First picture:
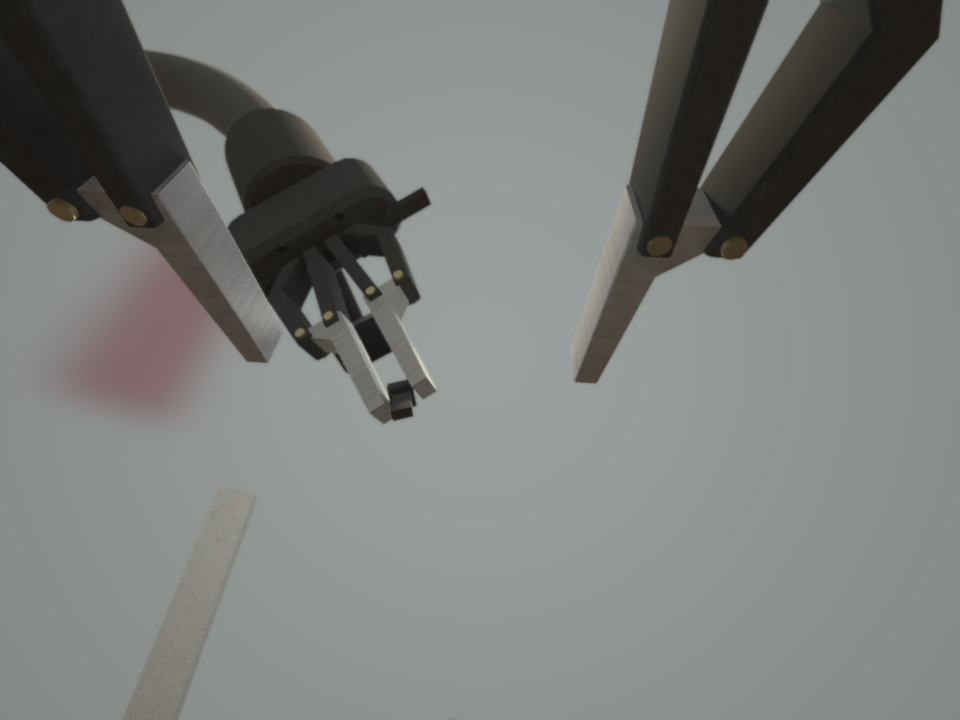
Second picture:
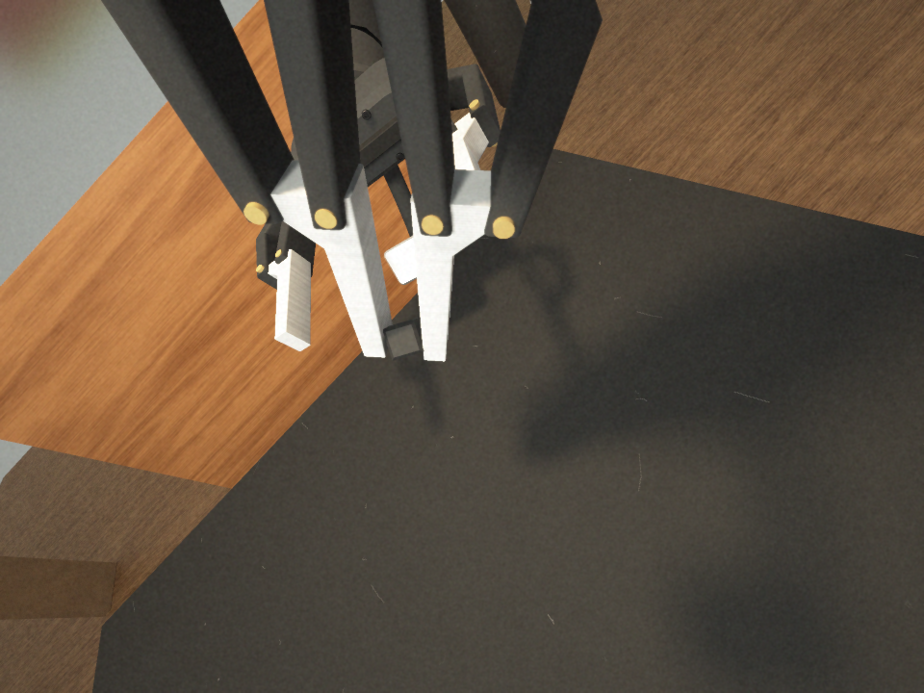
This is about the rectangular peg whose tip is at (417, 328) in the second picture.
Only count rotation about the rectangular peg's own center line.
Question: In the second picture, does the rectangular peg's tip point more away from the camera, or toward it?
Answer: away

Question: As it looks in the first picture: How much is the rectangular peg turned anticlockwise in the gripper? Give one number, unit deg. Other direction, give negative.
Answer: -20

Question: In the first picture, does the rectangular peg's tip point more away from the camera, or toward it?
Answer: toward

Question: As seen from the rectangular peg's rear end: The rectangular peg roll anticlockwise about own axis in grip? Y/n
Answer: yes

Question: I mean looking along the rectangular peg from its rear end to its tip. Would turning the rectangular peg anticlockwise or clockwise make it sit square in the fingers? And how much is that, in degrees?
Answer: 20° clockwise
